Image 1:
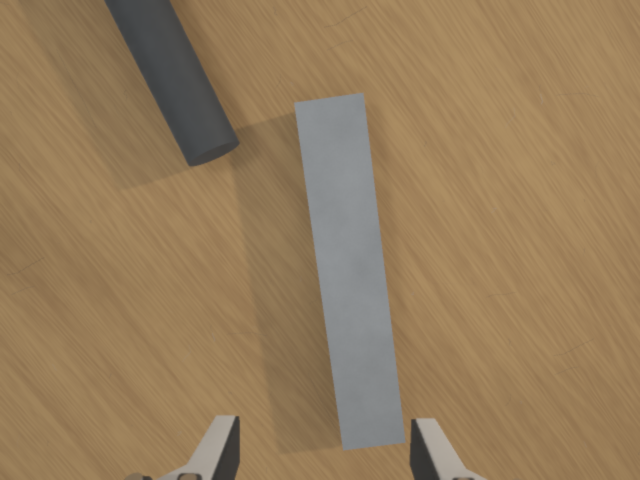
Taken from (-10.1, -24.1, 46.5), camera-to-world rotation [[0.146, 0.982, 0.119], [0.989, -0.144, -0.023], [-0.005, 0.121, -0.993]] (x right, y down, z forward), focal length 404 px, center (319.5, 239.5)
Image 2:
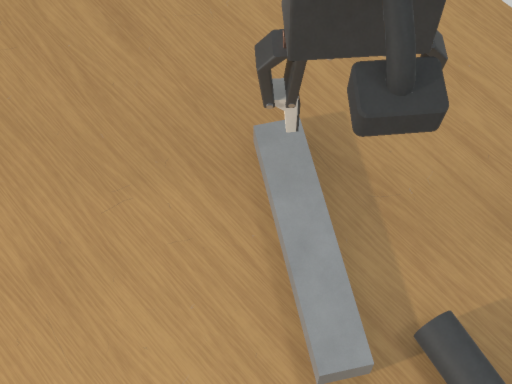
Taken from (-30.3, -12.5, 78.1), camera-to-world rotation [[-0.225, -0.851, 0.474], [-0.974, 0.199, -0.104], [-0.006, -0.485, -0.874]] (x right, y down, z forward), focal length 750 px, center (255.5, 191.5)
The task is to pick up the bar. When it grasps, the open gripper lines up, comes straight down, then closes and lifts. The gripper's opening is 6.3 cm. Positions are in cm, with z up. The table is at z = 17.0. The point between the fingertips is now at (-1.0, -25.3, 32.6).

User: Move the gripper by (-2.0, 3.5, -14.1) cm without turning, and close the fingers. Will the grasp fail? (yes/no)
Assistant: yes
